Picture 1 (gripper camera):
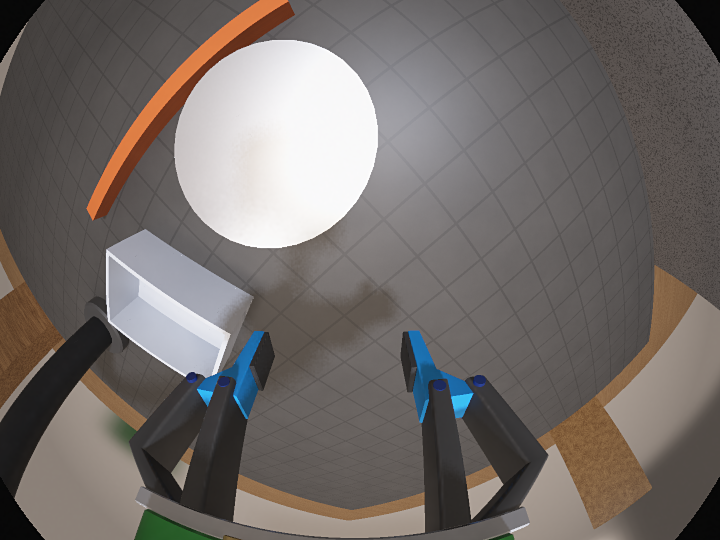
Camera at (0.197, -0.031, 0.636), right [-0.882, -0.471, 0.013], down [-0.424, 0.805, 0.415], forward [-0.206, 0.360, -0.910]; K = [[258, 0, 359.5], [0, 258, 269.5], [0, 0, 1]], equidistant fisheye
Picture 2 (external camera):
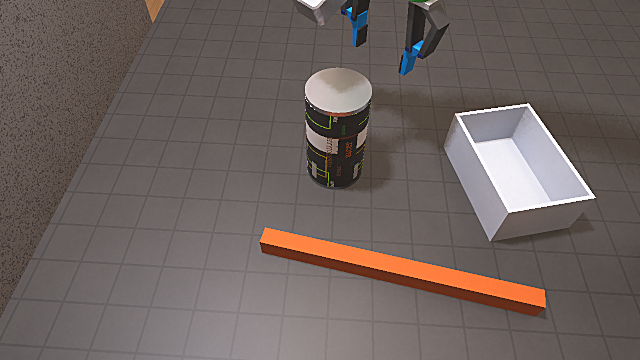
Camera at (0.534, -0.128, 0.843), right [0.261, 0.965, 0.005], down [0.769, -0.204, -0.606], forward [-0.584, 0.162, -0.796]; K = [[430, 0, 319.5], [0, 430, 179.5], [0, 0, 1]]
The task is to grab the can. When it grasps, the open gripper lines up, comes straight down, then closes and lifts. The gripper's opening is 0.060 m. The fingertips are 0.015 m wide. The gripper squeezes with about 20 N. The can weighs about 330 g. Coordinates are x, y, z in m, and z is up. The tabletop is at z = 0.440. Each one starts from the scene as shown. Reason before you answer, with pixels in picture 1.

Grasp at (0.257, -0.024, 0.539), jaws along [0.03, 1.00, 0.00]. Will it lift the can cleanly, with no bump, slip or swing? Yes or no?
Open fingertips: (191, 183) and (251, 51)
Their height above the table: 0.099 m
Way in: clear.
The fingers overlap it by 0.023 m from their tips.
They meet a corner or a slope.
That's too steep for friction to hold.
Answer: No

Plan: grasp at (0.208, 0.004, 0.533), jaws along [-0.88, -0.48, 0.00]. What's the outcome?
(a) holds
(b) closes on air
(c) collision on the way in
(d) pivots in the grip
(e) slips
Open fingertips: (231, 227) and (366, 221)
Their height above the table: 0.093 m
Way in: clear.
The fingers overlap it by 0.029 m from their tips.
They meet a corner or a slope.
That's too steep for friction to hold.
Answer: e
